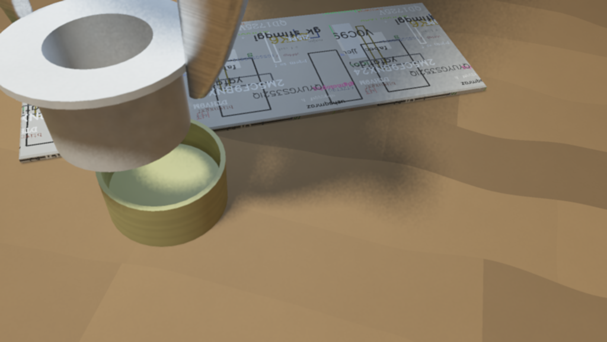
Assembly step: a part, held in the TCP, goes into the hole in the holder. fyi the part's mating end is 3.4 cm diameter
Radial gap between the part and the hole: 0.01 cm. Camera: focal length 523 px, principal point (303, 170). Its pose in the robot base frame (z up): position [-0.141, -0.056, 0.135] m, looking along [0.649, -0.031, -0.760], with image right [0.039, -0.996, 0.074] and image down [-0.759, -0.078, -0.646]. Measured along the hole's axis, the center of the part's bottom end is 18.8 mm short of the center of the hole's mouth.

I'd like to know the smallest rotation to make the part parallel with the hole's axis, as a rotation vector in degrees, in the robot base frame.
[4, -5, 0]
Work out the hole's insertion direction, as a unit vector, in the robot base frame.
[0.00, 0.00, -1.00]
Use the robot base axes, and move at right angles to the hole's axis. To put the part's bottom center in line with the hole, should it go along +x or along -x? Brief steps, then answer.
Move right ≈ 7.6 mm, along [0.38, -0.93, 0.00]
Move to the far side ≈ 3.0 mm, along [0.93, 0.38, 0.00]
x: 7.6 × 0.38 + 3.0 × 0.93 = 5.7 mm
Answer: +x
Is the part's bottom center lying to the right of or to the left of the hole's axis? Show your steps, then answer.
Bottom at (124, 125), hole at (161, 159)
Gap along the axis ≈ 18.8 mm
Pushed straight in, it lands at (136, 172)
Its miss has a component of 27.5 px left
Scale that way ≈ 3.6 px/mm
Offset = 27.5 / 3.6 = 7.6 mm
Answer: Left
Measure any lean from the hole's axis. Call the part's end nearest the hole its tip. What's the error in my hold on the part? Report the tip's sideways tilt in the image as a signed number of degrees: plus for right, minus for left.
2°
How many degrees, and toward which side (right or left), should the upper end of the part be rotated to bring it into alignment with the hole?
2° to the right
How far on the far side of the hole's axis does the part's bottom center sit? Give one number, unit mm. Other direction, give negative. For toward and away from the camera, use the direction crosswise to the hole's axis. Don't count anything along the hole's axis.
-3.0
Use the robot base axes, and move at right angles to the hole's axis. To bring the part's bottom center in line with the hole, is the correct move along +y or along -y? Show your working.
Move right ≈ 7.6 mm, along [0.38, -0.93, 0.00]
Move to the far side ≈ 3.0 mm, along [0.93, 0.38, 0.00]
y: 7.6 × -0.93 + 3.0 × 0.38 = -5.9 mm
Answer: -y
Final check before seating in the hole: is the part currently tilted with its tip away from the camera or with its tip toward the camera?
It is tilted with its tip 6° toward the camera.
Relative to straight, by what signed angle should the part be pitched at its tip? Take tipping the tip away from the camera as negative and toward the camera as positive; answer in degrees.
-6°
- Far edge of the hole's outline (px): (151, 120)
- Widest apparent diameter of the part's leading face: 138 px
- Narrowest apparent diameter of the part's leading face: 81 px
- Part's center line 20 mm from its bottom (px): (104, 58)
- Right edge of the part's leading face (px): (189, 112)
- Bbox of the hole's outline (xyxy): [100, 118, 220, 206]
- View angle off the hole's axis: 42°
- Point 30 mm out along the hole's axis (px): (145, 79)
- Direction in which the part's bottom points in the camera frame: [-0.01, 0.71, 0.70]
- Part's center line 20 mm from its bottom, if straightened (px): (107, 63)
